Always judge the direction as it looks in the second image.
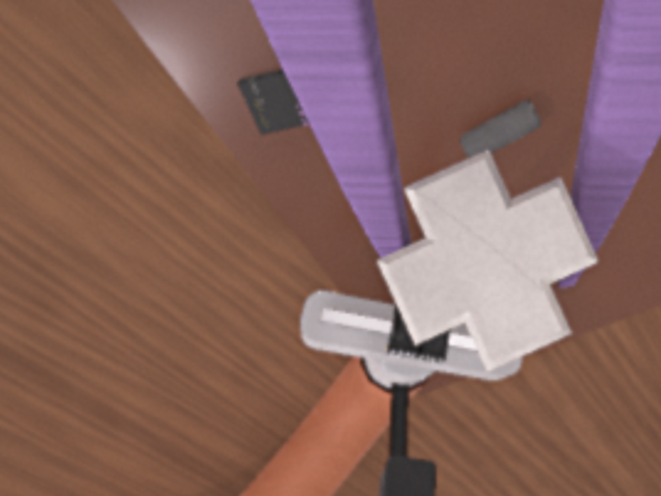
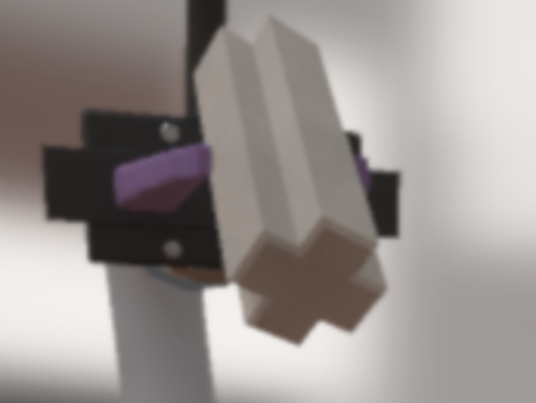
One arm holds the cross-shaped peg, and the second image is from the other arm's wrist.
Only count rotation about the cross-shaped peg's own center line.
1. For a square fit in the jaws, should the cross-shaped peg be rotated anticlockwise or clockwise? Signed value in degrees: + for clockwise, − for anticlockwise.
-25

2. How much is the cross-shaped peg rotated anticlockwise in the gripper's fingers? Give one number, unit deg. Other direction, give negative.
-25
